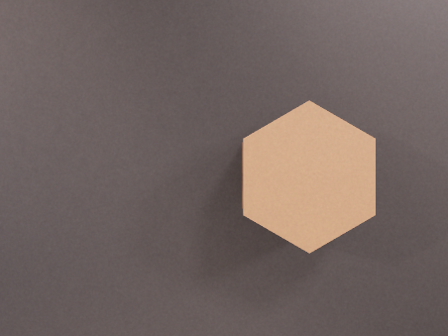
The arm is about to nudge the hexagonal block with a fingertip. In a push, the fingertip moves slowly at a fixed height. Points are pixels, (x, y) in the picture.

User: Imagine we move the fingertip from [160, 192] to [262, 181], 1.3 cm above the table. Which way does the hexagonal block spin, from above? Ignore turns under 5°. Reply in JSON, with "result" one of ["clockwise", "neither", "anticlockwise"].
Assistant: {"result": "neither"}

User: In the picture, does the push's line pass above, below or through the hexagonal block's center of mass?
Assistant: Through it

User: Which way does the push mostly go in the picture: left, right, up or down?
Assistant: right
